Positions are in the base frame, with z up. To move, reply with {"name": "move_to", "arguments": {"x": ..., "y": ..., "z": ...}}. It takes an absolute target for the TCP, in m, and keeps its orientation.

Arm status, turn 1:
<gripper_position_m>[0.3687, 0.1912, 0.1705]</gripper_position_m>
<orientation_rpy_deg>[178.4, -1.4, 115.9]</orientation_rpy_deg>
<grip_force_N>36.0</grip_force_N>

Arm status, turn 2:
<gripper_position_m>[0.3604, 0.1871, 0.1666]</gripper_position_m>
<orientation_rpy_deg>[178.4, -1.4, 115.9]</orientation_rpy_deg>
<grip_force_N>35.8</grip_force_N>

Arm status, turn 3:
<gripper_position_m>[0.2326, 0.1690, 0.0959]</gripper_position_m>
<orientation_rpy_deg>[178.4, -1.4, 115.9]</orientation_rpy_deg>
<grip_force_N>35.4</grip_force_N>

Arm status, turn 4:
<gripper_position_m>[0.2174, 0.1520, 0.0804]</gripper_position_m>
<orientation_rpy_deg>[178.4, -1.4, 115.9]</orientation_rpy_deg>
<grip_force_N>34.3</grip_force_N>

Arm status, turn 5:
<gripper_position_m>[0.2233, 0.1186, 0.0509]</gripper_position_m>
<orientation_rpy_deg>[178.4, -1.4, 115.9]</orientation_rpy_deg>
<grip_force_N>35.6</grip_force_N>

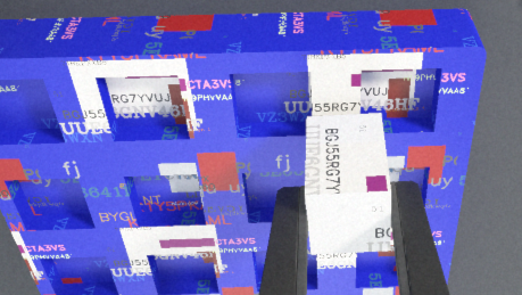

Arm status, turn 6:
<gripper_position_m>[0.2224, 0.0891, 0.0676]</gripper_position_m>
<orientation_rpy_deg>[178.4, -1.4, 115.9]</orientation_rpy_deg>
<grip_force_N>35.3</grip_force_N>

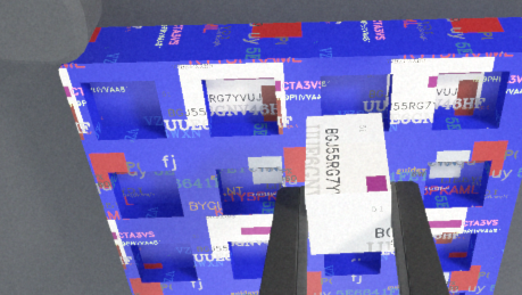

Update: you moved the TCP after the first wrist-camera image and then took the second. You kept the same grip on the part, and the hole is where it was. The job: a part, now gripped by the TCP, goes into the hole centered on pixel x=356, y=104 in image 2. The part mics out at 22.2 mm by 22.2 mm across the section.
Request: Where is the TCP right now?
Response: [0.2224, 0.0891, 0.0676]
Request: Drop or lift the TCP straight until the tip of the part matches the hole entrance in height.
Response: {"name": "move_to", "arguments": {"x": 0.2224, "y": 0.0891, "z": 0.0455}}
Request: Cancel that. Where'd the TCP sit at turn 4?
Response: [0.2174, 0.1520, 0.0804]
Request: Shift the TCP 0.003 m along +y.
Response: {"name": "move_to", "arguments": {"x": 0.2224, "y": 0.0921, "z": 0.0676}}
